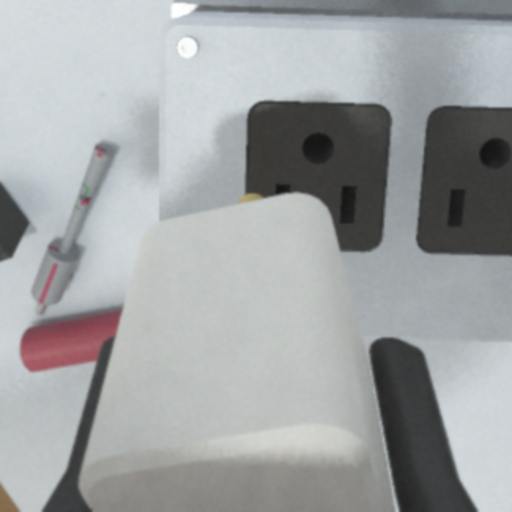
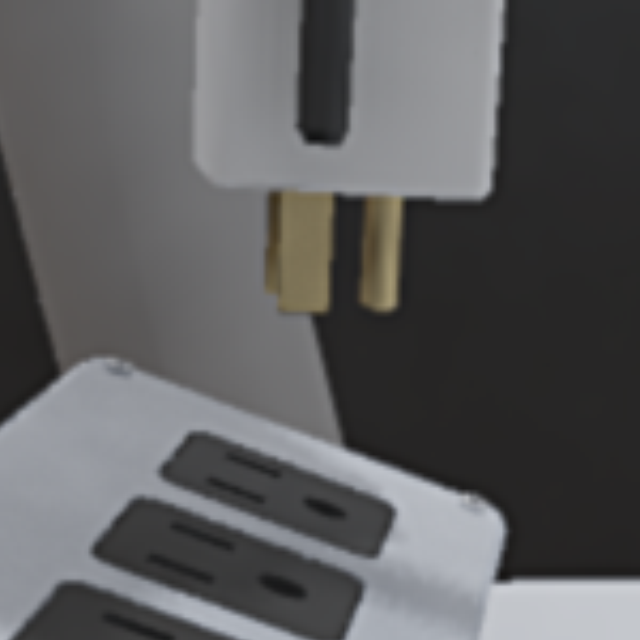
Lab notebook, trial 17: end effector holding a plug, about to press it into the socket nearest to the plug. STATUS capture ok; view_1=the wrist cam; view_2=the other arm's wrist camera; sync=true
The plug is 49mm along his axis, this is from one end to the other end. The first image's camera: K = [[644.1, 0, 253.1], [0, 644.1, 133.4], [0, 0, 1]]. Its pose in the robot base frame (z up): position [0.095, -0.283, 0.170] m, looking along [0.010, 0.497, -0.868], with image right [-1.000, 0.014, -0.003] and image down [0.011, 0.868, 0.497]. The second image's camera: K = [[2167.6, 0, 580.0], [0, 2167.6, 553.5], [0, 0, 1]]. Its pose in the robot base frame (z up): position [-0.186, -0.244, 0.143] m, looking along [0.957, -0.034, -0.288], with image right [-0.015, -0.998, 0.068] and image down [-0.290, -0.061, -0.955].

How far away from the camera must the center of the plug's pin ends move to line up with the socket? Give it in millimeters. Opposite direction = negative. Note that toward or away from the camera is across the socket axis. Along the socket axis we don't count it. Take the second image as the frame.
-10.9
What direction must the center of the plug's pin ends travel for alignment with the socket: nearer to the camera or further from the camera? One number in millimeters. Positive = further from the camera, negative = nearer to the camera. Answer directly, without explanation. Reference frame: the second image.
-10.9
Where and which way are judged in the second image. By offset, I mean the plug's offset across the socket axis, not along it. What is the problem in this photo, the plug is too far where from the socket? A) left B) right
A
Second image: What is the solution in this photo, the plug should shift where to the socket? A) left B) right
B
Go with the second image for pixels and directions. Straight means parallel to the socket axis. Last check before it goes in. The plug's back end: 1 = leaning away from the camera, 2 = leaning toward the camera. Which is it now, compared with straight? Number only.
1
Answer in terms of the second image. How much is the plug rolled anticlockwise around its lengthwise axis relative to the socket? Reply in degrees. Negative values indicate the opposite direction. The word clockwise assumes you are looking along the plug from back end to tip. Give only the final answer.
17
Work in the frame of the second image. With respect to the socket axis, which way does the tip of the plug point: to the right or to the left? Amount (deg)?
17° right
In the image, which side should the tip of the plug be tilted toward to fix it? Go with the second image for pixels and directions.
Left
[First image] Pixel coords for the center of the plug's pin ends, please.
(262, 234)
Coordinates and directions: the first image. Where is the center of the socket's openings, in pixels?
(316, 178)
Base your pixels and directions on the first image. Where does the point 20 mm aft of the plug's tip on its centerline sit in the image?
(262, 330)
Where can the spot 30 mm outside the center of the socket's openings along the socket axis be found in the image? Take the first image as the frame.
(337, 235)
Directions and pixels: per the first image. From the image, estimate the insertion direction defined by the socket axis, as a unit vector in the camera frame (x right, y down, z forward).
[-0.01, -0.21, 0.98]
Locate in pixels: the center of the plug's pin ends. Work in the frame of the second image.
(333, 304)
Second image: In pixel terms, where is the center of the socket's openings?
(282, 491)
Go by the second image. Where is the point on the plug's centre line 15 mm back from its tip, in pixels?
(339, 189)
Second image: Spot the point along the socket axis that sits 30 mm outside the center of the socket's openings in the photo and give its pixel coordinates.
(360, 277)
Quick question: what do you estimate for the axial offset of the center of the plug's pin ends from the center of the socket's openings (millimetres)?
23.1
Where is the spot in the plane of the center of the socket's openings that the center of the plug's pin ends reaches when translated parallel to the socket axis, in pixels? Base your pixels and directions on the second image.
(276, 463)
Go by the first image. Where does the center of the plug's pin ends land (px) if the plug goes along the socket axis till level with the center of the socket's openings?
(259, 190)
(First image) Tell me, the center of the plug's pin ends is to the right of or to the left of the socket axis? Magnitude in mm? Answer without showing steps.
11.1 mm left
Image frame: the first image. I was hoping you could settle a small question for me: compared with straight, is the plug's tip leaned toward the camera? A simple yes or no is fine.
Yes
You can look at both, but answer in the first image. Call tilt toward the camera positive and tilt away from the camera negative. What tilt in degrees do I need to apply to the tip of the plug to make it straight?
-16°
